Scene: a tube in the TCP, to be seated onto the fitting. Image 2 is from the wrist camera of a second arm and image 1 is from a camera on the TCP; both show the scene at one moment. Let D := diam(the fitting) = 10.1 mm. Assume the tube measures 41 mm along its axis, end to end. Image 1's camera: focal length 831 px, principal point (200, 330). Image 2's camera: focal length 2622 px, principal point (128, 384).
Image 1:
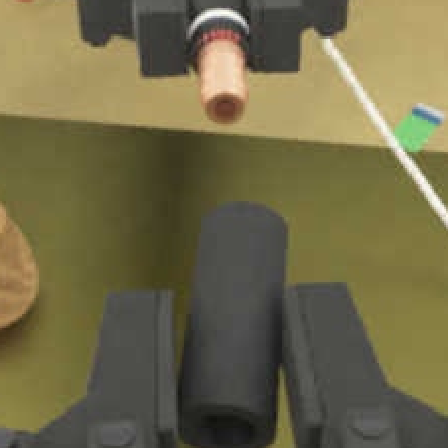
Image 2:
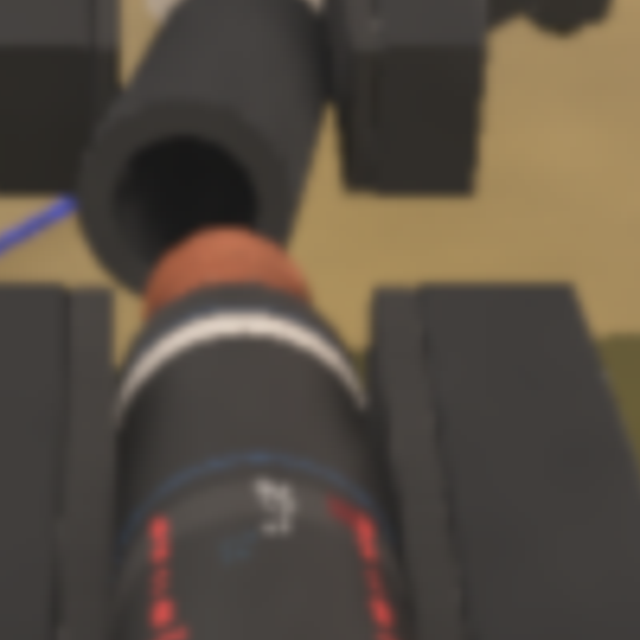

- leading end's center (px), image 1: (244, 230)
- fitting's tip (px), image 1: (225, 108)
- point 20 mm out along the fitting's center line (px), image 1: (231, 178)
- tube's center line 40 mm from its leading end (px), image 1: (224, 422)
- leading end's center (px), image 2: (184, 206)
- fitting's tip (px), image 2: (225, 293)
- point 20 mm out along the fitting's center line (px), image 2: (215, 192)
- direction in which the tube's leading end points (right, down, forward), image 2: [-0.14, 0.36, -0.92]
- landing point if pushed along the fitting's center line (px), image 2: (194, 355)
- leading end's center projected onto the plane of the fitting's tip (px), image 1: (234, 124)
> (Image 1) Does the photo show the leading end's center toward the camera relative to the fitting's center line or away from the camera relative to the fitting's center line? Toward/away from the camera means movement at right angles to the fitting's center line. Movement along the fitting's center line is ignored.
away
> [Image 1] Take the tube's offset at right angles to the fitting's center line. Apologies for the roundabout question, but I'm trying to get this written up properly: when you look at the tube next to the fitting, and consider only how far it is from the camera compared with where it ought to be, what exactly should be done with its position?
Move it closer to the camera
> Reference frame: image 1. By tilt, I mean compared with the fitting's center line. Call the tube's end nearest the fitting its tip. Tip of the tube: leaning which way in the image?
Right
